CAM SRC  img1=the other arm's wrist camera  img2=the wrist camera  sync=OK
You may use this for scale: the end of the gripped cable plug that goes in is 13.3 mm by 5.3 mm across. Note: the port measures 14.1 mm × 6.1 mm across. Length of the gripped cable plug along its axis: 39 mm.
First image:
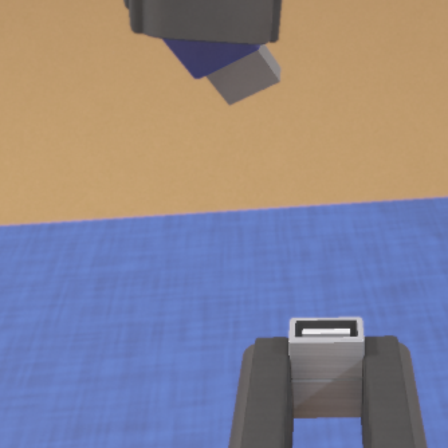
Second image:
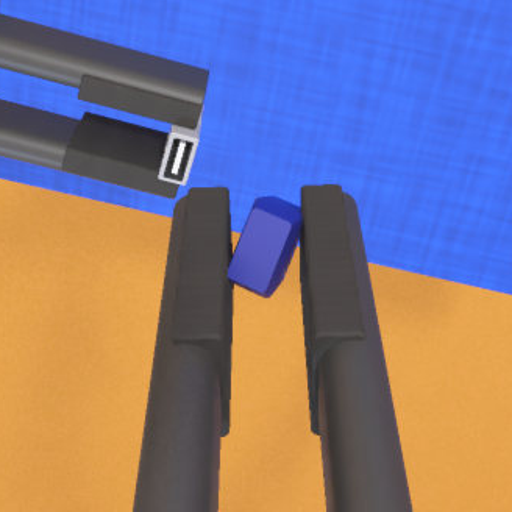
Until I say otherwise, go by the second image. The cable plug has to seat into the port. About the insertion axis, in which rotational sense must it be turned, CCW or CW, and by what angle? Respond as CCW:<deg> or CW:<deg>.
CCW:4.2
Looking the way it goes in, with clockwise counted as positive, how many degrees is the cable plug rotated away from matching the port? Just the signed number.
+4.2
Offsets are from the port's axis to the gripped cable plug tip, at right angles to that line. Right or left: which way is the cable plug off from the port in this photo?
It's off to the right.
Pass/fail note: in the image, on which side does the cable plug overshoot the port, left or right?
Right
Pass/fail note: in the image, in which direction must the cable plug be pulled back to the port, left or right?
Left
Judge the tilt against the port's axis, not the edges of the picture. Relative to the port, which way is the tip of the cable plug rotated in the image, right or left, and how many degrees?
Right, 10.2 degrees
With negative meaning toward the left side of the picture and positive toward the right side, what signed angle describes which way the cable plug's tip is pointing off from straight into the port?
+10.2°
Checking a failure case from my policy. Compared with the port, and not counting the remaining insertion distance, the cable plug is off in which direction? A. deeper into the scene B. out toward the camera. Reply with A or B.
B
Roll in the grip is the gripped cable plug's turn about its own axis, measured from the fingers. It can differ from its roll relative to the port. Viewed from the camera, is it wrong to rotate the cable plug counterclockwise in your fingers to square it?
No
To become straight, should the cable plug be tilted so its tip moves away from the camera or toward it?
It should be tilted so its tip moves toward the camera.
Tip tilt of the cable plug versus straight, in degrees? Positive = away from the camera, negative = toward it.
+31.4°
